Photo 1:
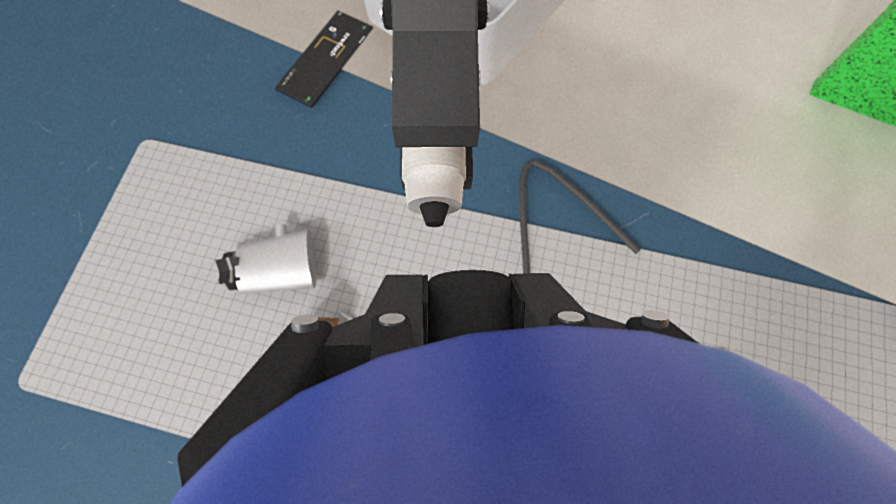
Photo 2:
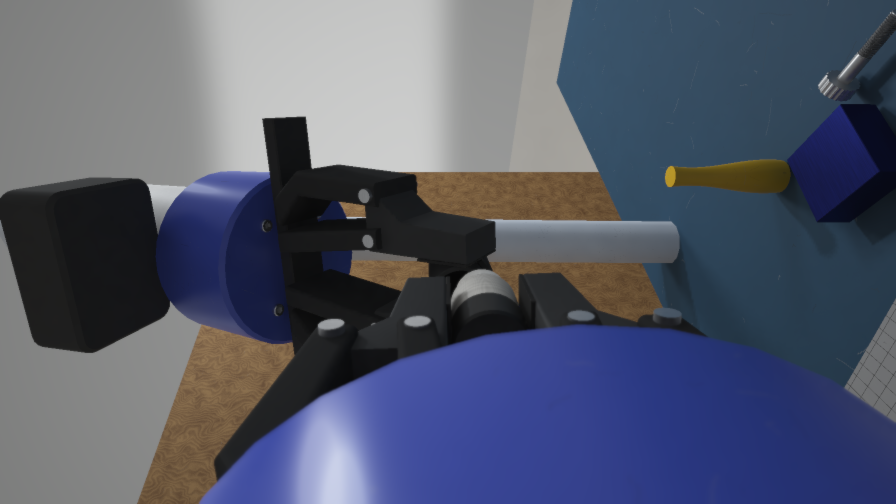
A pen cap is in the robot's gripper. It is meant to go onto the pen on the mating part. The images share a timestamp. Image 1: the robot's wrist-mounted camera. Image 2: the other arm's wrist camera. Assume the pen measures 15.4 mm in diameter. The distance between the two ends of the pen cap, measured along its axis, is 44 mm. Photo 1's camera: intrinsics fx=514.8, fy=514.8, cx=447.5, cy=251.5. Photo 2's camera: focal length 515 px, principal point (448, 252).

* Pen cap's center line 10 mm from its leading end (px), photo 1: (470, 322)
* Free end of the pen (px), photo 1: (434, 224)
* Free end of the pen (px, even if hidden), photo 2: (480, 287)
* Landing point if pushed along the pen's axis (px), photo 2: (462, 315)
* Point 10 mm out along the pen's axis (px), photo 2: (477, 276)
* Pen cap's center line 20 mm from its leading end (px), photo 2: (456, 276)
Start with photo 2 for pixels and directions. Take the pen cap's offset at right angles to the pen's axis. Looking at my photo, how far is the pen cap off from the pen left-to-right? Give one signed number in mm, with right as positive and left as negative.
-6 mm
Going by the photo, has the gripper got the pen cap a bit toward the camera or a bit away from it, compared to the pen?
A bit away from the camera, 8 mm.
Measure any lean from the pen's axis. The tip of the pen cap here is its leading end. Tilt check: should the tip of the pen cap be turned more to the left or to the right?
left
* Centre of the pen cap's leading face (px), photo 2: (460, 296)
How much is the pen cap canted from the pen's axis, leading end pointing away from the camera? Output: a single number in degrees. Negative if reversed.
0.4
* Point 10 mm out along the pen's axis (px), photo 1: (434, 262)
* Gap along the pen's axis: 16 mm
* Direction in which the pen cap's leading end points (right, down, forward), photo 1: [-0.01, -0.95, 0.31]
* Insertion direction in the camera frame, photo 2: [0.01, 0.27, -0.96]
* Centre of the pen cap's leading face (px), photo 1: (469, 280)
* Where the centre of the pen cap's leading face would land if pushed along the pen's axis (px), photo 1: (467, 217)
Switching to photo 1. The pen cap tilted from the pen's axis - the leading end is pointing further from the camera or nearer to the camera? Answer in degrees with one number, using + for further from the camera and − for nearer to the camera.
2.2
